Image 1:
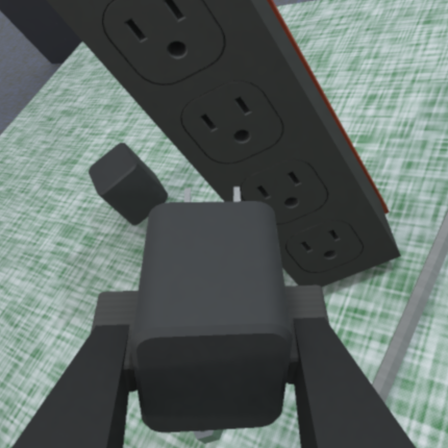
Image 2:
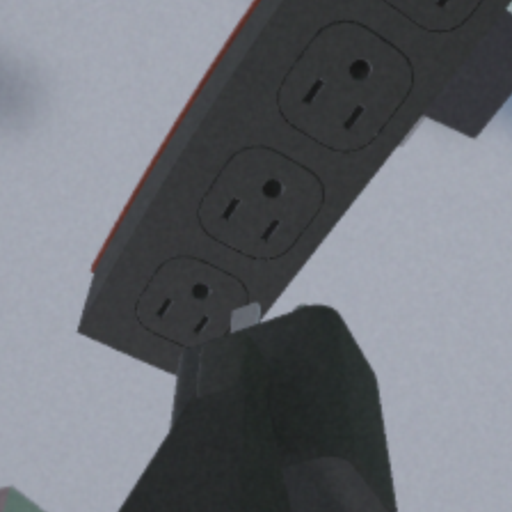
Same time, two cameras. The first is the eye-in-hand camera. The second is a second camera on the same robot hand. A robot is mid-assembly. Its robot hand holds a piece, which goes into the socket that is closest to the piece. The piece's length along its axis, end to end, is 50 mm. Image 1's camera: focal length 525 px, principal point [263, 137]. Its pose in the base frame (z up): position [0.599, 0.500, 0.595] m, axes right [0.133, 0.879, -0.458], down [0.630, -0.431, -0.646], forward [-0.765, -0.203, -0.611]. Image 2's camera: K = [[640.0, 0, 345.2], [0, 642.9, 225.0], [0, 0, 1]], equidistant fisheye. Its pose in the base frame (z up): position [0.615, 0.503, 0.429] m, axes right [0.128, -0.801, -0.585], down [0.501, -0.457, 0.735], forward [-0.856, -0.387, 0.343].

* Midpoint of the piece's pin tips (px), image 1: [212, 210]
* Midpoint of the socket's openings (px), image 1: [233, 125]
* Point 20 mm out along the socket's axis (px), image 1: [238, 166]
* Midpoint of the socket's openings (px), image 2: [261, 205]
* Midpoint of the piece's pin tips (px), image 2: [279, 319]
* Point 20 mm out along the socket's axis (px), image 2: [263, 246]
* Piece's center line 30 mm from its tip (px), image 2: [280, 425]
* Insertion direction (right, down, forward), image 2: [-0.15, -0.51, 0.85]
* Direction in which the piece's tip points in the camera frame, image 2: [-0.08, -0.57, 0.82]
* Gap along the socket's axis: 38.0 mm
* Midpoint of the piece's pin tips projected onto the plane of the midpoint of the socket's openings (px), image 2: [270, 230]
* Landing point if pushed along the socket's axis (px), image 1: [207, 122]
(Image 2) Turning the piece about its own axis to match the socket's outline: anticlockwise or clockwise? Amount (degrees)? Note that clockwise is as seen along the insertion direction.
Anticlockwise, 31 deg
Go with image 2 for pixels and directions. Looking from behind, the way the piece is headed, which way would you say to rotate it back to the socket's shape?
Counterclockwise.
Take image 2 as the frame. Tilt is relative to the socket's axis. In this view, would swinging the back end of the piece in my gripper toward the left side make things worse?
Yes
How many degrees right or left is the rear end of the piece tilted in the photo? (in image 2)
4° left.
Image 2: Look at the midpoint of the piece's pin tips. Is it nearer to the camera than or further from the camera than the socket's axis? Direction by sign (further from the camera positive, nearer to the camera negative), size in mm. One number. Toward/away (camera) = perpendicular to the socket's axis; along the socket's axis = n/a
8.1
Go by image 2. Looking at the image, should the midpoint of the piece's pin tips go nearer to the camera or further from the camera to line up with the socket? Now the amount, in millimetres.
Nearer, 8.1 mm
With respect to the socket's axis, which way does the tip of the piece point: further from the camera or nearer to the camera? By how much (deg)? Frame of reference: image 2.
Nearer, 4 deg
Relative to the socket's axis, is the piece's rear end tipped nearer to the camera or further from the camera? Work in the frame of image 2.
Further
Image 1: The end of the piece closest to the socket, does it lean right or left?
It leans right.
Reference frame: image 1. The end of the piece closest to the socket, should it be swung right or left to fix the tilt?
It should be swung left.
